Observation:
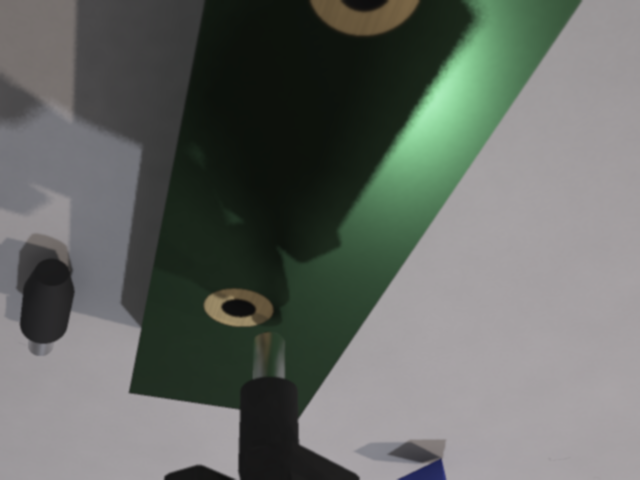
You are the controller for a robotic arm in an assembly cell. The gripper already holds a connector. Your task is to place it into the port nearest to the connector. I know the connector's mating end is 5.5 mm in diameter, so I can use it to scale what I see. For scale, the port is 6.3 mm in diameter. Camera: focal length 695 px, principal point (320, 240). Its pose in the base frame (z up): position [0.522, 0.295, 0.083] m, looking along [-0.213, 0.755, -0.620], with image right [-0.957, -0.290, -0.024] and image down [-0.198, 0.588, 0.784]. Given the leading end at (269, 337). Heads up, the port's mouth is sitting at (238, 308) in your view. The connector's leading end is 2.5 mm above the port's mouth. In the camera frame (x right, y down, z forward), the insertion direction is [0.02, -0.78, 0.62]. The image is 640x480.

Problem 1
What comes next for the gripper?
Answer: Tilt the connector's rear end 3.7° left and 4.3° away from the camera, pivoting on its leading end. Move the connector 5.9 mm left and 5.1 mm toward the camera. Then slide it straight in.
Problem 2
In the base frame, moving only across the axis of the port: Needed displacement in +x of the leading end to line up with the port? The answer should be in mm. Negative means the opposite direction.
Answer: 6.7
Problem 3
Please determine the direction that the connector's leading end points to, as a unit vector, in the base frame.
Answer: [0.05, 0.09, -1.00]
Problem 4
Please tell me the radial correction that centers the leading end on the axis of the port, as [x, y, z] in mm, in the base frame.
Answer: [6.7, -4.0, 0.0]
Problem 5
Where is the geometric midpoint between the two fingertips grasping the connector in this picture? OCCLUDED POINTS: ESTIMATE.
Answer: (261, 474)
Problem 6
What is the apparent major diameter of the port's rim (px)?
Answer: 35 px
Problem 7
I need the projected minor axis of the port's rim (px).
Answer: 19 px
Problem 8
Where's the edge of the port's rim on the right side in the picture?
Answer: (256, 309)
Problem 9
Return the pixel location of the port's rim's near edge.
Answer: (239, 298)
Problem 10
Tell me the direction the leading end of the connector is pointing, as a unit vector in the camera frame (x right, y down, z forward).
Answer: [-0.05, -0.74, 0.67]
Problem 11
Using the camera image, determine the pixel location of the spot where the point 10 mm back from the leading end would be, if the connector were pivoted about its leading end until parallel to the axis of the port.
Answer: (264, 388)
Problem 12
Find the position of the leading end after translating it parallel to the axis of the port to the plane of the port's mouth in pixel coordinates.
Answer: (269, 325)
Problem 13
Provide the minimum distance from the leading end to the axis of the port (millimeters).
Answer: 7.8 mm
